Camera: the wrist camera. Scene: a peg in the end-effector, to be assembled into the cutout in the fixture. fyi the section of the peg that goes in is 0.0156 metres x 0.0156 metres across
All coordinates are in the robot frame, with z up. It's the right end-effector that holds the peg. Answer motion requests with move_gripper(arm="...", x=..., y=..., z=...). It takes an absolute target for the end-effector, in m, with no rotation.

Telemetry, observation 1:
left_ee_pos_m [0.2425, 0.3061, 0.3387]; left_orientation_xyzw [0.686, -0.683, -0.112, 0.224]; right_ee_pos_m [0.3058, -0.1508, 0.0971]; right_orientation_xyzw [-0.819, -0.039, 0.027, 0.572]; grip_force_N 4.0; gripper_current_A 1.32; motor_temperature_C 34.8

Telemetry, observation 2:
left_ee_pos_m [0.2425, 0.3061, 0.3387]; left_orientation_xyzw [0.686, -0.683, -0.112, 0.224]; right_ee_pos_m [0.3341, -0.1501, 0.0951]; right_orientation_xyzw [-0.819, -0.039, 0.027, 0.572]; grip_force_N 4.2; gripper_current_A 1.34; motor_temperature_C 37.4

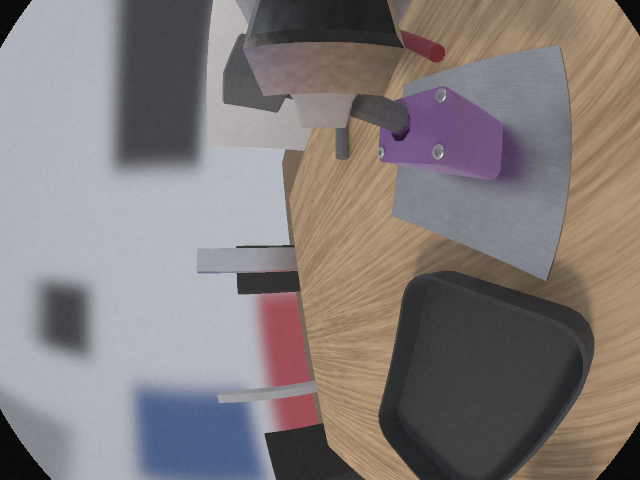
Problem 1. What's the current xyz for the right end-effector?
[0.3341, -0.1501, 0.0951]
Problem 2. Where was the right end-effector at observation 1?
[0.3058, -0.1508, 0.0971]
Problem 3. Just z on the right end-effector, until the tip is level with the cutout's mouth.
move_gripper(arm="right", x=0.3341, y=-0.1501, z=0.0940)
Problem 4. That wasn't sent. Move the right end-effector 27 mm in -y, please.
move_gripper(arm="right", x=0.3341, y=-0.1771, z=0.0951)
